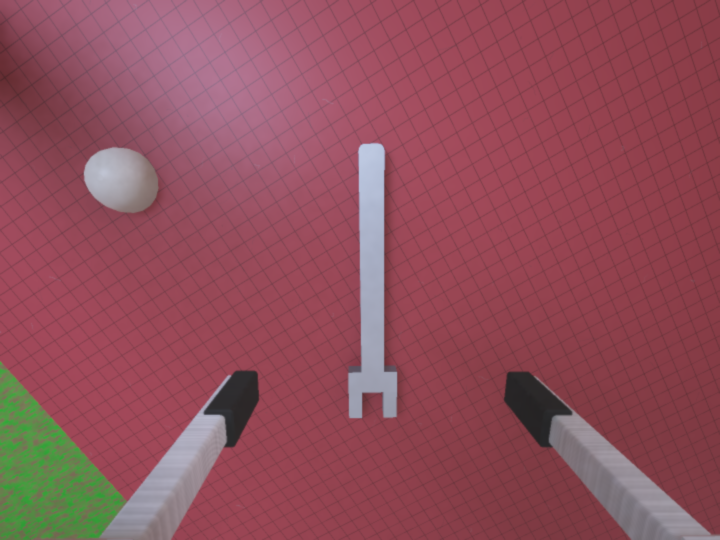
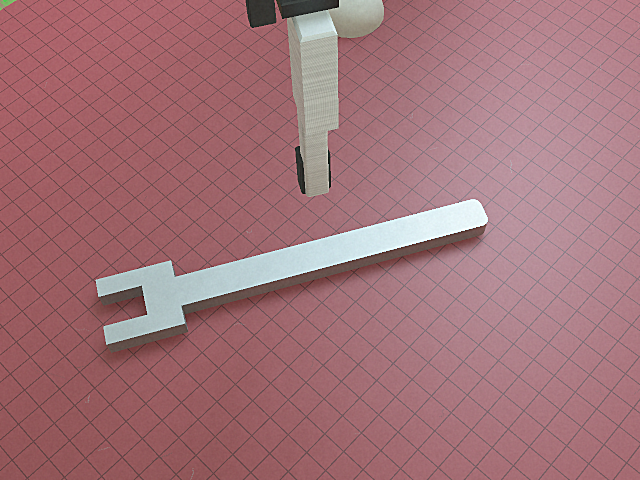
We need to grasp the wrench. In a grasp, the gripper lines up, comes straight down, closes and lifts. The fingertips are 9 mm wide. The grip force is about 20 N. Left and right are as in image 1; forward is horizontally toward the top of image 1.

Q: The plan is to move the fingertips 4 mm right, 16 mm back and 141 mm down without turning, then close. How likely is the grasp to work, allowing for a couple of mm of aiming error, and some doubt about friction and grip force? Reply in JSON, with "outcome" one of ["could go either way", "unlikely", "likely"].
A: {"outcome": "likely"}

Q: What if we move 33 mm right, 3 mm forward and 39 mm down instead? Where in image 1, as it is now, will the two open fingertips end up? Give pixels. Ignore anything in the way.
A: [353, 334] and [533, 334]

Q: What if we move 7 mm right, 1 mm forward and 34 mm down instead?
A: [296, 343] and [483, 343]

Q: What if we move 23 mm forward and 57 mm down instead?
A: [291, 284] and [455, 286]

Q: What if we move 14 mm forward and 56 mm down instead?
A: [291, 301] and [455, 302]
